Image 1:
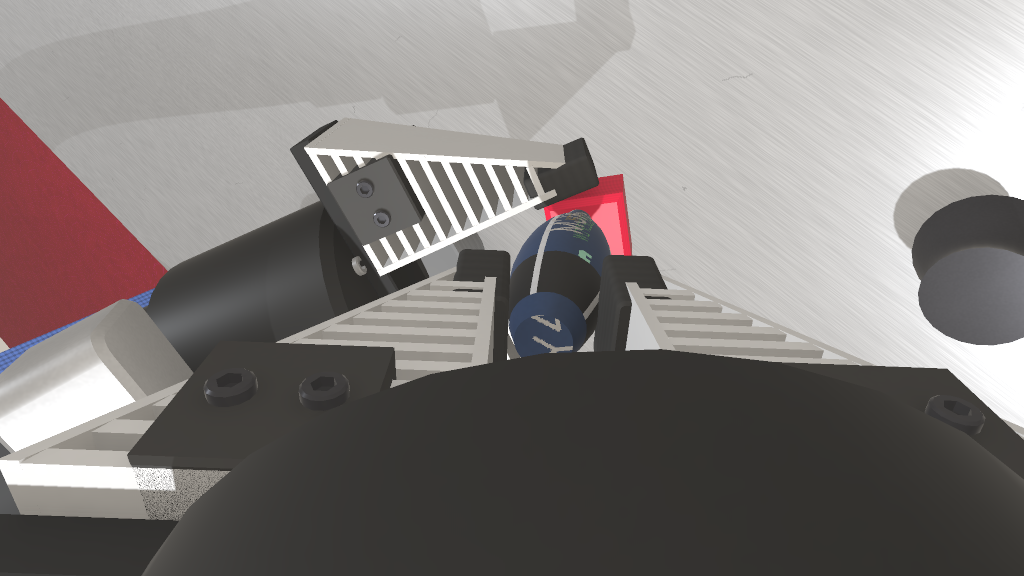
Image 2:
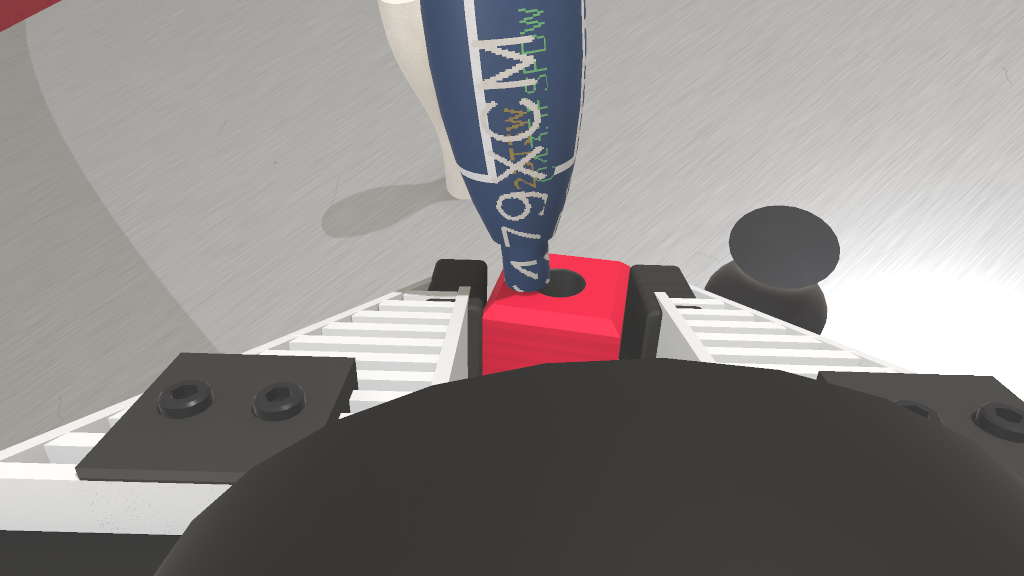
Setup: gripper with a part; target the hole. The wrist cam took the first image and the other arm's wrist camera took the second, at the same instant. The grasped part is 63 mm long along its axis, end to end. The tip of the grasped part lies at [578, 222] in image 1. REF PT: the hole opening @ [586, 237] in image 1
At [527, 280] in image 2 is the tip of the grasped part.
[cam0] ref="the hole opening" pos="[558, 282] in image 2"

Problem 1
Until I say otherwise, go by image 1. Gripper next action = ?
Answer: Swing the part's tail end 5° to the far side, pivoting on its leading end. Shift the part 2.7 mm right and 3.9 mm to the far side. Then guide it straight in.
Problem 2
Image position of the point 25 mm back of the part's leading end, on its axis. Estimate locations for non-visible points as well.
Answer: [567, 257]
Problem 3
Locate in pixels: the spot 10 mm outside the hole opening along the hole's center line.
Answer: [584, 254]
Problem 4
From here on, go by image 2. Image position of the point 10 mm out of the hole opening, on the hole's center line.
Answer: [561, 223]
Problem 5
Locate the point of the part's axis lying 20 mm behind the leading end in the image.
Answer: [516, 153]
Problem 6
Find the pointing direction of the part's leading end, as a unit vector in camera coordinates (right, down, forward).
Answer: [0.09, 0.84, 0.53]
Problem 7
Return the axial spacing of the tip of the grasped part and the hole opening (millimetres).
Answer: 0.6
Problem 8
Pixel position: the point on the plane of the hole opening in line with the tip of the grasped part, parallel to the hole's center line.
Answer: [527, 283]
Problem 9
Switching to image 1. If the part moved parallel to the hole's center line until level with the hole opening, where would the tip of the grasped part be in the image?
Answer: [578, 221]
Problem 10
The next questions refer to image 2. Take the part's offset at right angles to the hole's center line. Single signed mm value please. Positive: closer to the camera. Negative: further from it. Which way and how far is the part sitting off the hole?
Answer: 0.7
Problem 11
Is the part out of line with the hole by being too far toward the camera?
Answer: Yes
